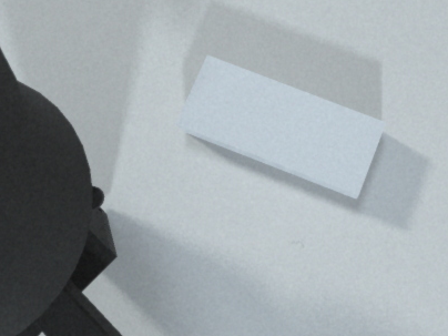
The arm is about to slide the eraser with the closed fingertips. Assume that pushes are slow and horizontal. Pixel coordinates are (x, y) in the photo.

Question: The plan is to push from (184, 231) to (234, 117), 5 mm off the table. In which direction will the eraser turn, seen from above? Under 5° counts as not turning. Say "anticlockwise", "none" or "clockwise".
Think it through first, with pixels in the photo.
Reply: In the photo, it goes mostly up.
The center of mass is at (282, 127).
The push's line passes left of the center of mass.
Pushing up, left of the center of mass, turns it clockwise.
Answer: clockwise
